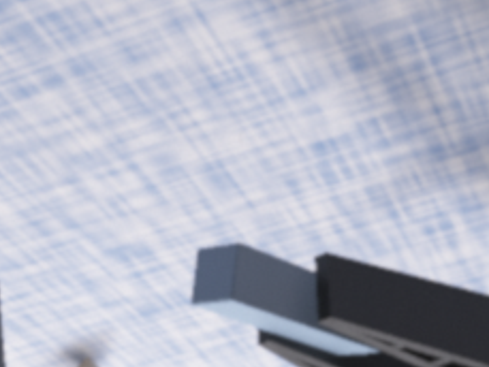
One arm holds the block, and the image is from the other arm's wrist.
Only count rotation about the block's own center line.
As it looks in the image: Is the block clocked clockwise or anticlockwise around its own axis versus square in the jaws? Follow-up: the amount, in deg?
clockwise, 13°
